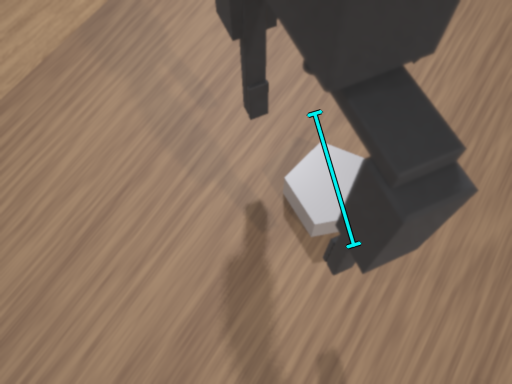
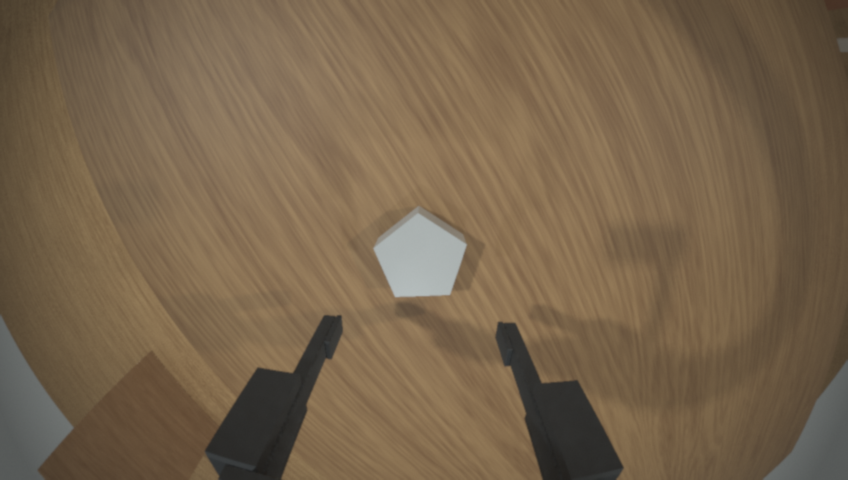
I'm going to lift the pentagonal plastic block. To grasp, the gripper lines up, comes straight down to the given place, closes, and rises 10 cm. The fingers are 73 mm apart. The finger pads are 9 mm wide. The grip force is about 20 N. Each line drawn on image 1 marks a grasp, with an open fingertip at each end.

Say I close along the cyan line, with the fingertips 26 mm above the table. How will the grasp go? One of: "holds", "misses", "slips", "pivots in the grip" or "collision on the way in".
misses
